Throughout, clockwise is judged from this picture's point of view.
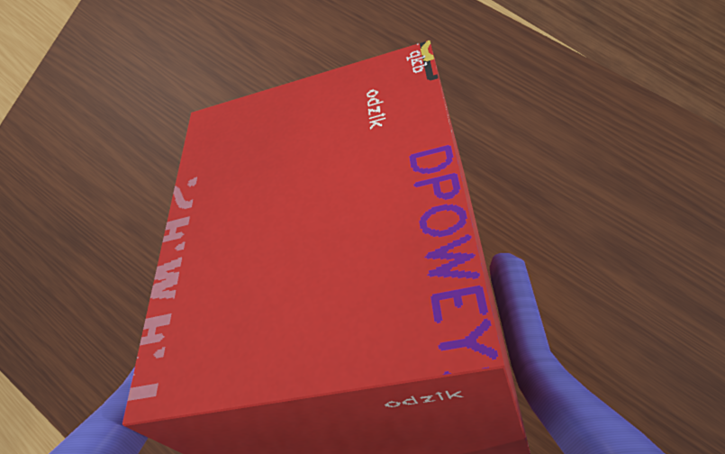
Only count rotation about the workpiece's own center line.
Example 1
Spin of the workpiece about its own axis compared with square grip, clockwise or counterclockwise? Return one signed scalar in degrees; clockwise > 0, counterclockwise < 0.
-18
